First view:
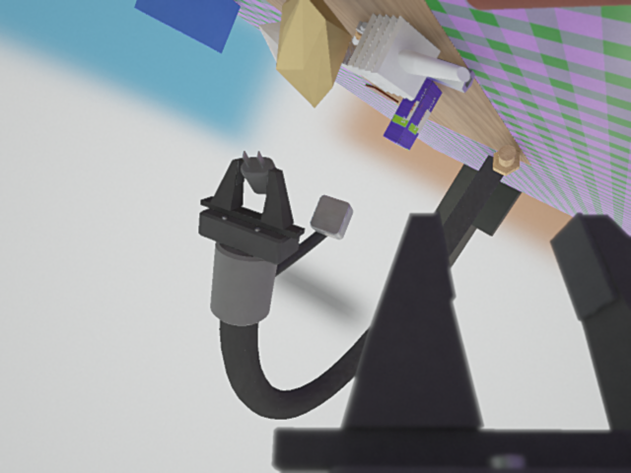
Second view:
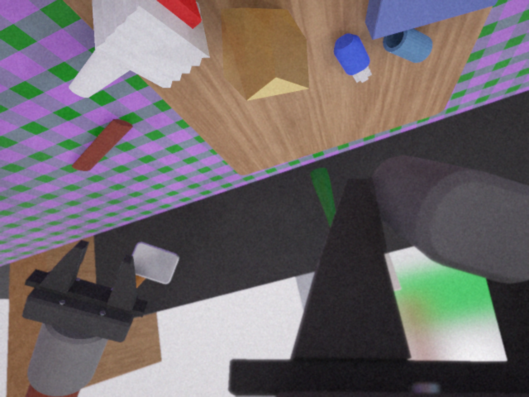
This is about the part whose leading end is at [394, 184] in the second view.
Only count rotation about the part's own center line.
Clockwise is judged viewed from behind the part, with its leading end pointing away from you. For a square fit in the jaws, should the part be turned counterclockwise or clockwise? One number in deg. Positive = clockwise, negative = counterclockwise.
-16.3
